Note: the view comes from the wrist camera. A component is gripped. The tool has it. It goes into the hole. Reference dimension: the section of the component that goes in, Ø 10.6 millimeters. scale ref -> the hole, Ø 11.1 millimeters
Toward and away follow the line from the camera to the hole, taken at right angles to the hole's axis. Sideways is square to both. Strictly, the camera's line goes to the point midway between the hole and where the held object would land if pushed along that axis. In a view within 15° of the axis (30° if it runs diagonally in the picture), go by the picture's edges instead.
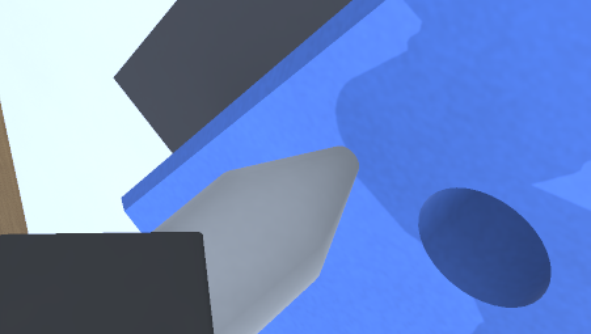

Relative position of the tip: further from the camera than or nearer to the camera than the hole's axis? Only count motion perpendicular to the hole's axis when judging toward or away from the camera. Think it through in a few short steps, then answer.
Tip at (345,160), hole at (481,249)
Gap along the axis ≈ 1.7 mm
Pushed straight in, it lands at (358,148)
Its miss has a component of 14.8 px further from the camera
Scale that way ≈ 8.49 px/mm
Offset = 14.8 / 8.49 = 1.7 mm
=> Further
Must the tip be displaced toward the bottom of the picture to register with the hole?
Yes
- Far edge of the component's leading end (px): (338,168)
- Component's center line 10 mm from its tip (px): (261,233)
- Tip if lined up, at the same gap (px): (468,261)
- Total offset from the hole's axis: 12.2 mm
